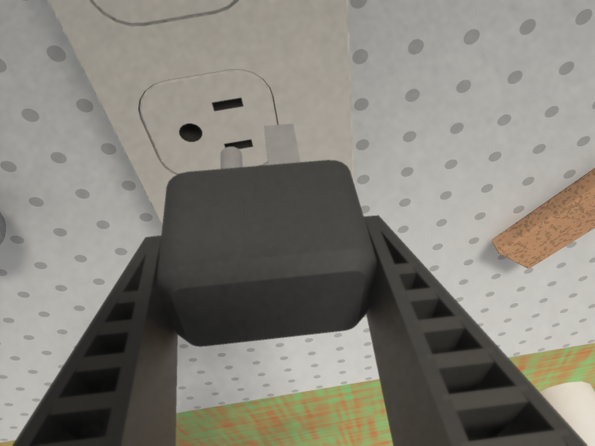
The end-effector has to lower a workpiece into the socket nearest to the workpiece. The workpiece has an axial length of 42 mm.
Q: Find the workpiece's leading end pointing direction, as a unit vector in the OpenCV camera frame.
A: [-0.12, -0.73, 0.67]
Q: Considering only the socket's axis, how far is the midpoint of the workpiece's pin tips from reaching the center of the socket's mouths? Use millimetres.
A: 15.9 mm
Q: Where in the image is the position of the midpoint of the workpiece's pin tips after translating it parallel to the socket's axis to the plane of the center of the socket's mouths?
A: (253, 111)
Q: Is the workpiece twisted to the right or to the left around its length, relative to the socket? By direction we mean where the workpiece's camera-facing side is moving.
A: right
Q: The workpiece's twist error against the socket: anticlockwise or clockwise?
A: The twist error is clockwise.
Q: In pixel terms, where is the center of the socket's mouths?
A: (213, 129)
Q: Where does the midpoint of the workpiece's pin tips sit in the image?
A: (257, 151)
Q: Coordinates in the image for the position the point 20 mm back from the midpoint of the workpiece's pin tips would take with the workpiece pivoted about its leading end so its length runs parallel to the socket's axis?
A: (263, 215)
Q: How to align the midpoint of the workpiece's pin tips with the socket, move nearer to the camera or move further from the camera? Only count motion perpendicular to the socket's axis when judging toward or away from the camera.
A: further
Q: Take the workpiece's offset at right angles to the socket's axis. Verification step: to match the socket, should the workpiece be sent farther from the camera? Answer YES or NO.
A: YES
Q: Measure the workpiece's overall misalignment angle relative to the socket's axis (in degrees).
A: 0
